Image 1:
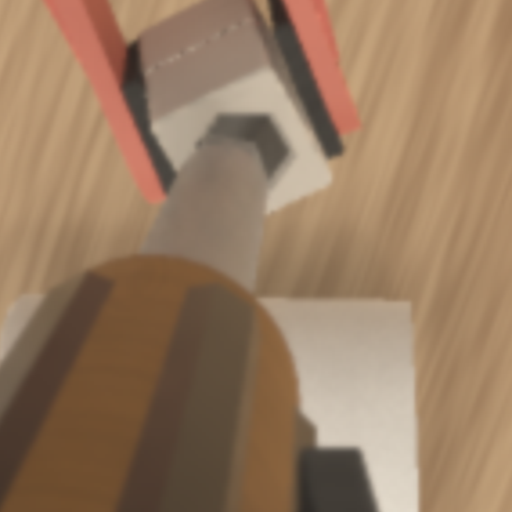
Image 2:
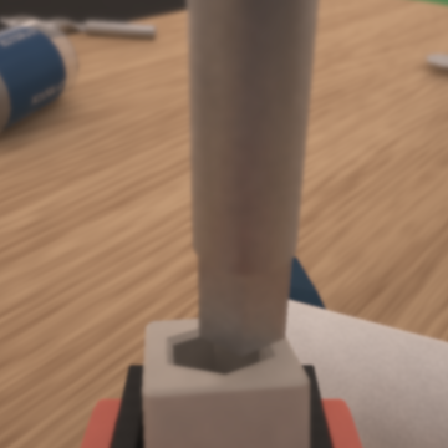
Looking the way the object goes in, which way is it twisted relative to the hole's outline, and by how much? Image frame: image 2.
Clockwise, 8°

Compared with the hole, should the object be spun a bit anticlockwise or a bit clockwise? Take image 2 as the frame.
anticlockwise

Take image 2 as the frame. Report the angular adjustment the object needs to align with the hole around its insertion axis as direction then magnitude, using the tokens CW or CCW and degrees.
CCW 8

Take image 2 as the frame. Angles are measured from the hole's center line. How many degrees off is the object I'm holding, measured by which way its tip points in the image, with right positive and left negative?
-2°

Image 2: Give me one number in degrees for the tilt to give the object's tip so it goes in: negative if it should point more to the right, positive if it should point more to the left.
-2°

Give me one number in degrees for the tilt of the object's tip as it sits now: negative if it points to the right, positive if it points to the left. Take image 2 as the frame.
+2°

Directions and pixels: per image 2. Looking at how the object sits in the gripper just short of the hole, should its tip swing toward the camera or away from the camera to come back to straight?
Its tip should swing 22° toward the camera.

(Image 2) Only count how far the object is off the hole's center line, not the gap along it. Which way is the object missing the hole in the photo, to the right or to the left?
It's missing it to the right.
